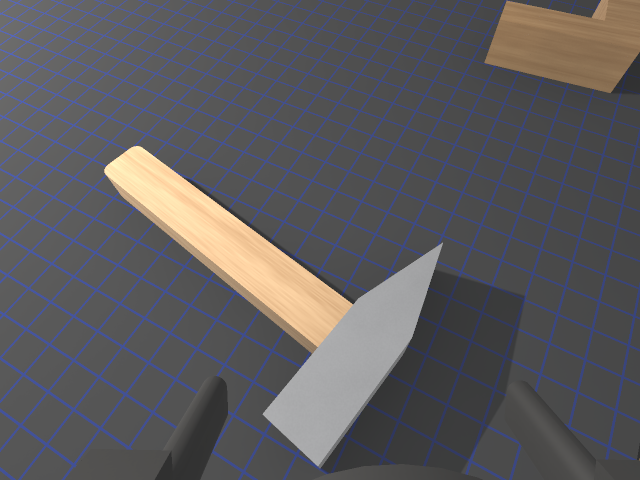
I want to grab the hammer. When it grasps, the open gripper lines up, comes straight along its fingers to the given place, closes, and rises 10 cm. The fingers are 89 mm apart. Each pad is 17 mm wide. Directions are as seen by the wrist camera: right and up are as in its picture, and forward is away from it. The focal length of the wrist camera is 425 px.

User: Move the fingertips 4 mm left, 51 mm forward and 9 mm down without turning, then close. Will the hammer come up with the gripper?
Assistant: Yes

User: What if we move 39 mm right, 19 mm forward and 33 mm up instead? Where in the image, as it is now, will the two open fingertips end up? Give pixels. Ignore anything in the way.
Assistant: (345, 289) and (589, 291)

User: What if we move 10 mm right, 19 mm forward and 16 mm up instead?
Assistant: (266, 337) and (510, 340)

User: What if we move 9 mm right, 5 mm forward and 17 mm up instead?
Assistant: (257, 344) and (525, 347)

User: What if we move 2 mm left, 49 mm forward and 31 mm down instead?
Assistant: (247, 427) and (452, 431)

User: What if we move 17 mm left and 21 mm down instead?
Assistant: (175, 463) and (451, 469)

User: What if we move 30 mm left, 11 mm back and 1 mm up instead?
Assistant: (119, 410) and (418, 416)

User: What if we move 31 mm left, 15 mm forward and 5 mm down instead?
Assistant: (151, 396) and (398, 400)
